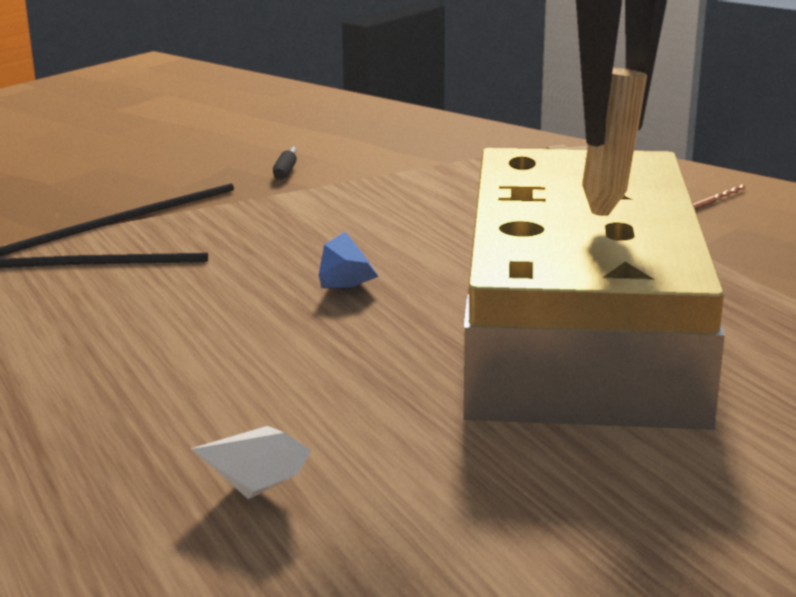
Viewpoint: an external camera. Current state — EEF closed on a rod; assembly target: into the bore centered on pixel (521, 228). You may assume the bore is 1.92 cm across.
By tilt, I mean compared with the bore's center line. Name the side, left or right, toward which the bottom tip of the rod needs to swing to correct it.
right

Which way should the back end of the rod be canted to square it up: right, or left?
It should be canted left.

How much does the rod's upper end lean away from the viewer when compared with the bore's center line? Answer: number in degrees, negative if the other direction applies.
6

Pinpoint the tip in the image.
x=600, y=214

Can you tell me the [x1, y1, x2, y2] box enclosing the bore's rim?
[498, 220, 545, 237]

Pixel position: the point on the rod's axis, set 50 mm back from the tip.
x=619, y=91

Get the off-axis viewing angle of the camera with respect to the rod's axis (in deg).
76°

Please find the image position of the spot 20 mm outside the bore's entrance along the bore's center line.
x=523, y=182

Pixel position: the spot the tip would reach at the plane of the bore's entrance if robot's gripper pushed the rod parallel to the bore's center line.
x=599, y=229
